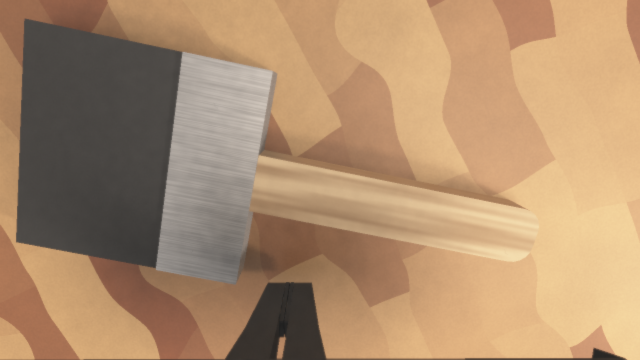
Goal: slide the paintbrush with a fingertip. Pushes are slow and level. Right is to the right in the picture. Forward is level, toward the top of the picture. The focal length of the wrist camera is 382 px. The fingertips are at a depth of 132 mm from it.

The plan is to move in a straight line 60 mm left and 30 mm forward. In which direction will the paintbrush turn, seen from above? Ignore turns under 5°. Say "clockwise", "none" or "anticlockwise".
clockwise
